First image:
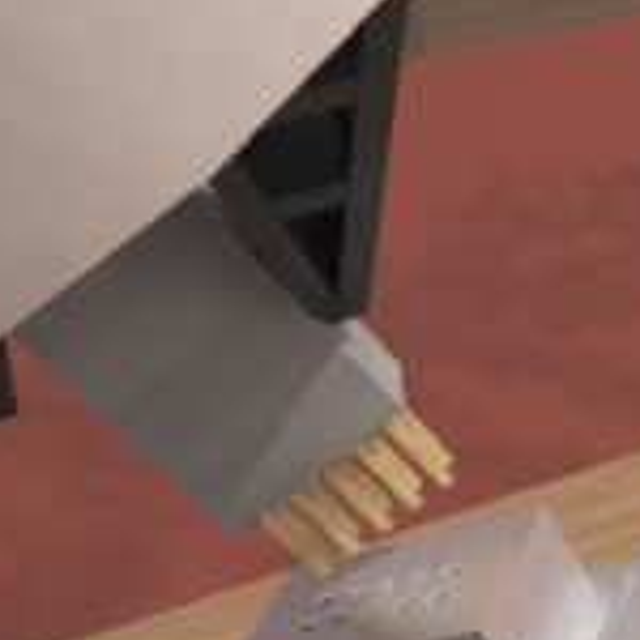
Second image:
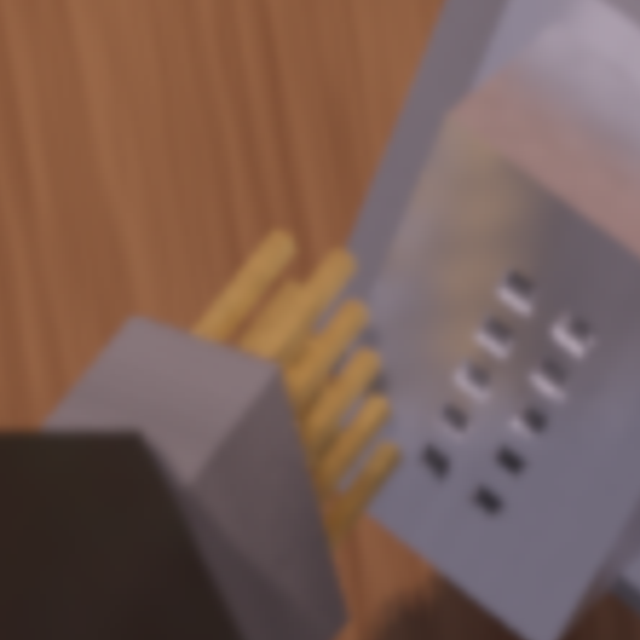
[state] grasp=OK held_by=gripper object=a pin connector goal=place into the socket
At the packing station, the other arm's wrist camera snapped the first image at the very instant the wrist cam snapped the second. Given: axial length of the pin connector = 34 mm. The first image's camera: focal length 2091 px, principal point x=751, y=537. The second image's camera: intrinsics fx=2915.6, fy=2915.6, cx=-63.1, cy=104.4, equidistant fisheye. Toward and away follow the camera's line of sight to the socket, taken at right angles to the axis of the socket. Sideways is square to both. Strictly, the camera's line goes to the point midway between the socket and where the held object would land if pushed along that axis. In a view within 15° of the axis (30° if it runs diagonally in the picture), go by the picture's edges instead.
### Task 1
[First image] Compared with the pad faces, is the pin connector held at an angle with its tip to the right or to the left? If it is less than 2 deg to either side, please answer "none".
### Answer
right
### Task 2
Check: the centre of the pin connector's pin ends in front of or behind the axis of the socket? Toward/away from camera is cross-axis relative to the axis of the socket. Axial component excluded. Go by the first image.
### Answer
behind
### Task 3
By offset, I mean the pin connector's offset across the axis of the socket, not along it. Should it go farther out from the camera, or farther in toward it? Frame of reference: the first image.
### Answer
Farther in toward the camera, 4.8 mm.
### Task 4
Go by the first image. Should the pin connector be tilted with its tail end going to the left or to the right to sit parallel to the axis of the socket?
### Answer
right
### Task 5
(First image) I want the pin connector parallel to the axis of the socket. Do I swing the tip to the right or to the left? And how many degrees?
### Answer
left, 12 deg
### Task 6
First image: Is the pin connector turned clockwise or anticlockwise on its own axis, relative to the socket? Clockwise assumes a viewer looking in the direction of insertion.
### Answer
anticlockwise
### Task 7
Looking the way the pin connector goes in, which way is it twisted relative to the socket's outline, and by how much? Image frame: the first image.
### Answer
Counterclockwise, 23°
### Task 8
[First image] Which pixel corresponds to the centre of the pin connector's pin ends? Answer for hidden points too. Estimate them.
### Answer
x=386, y=517
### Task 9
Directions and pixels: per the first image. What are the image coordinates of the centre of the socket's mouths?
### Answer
x=379, y=597
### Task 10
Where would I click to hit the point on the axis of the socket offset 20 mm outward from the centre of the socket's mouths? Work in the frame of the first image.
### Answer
x=207, y=335
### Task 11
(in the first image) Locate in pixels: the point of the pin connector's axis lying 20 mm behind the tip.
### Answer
x=162, y=299
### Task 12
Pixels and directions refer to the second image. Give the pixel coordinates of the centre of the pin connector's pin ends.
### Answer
x=340, y=347
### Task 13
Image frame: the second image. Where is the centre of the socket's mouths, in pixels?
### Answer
x=501, y=400
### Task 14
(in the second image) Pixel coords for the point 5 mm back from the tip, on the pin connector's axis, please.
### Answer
x=267, y=444
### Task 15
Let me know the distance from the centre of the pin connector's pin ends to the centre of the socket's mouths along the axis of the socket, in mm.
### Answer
2.3 mm
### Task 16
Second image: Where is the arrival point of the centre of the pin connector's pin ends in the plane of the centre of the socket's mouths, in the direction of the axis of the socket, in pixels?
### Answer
x=376, y=315
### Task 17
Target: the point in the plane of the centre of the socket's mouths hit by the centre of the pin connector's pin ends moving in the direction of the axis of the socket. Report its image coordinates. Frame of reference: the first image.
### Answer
x=404, y=544
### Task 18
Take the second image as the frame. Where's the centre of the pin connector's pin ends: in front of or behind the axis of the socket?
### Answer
behind
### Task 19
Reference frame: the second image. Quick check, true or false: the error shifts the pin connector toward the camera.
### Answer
False
